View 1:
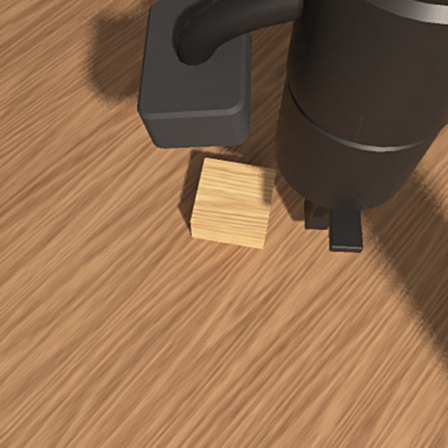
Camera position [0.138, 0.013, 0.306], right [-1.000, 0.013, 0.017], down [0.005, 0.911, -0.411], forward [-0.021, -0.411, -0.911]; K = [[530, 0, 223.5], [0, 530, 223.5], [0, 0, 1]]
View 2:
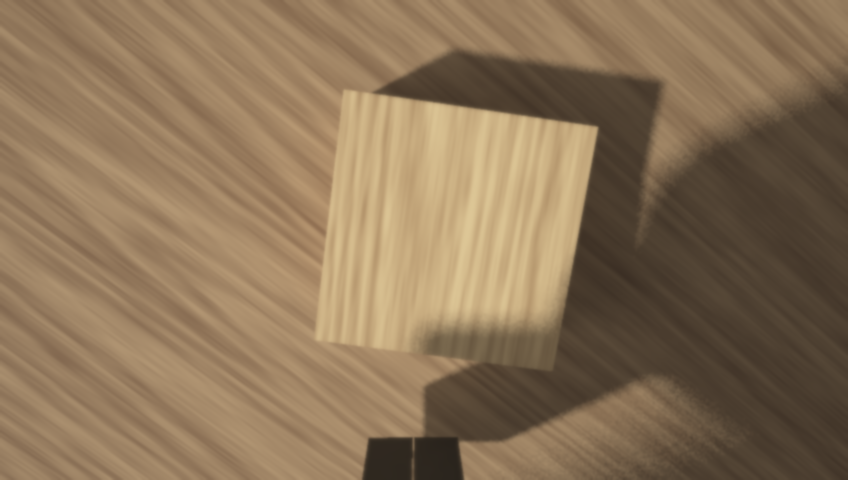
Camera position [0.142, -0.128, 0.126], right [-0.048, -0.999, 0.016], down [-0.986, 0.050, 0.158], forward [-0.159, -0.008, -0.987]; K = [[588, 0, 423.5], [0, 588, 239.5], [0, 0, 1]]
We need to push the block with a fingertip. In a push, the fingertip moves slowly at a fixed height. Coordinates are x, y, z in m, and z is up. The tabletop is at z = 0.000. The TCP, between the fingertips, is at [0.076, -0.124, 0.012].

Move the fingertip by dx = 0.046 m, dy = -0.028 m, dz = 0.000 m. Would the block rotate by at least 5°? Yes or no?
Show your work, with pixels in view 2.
The push goes from [413, 463] to [541, 243].
In view 2, it goes mostly up.
The center of mass is at [448, 227].
The push's line passes right of the center of mass.
Pushing up, right of the center of mass, turns it counterclockwise.
Answer: Yes
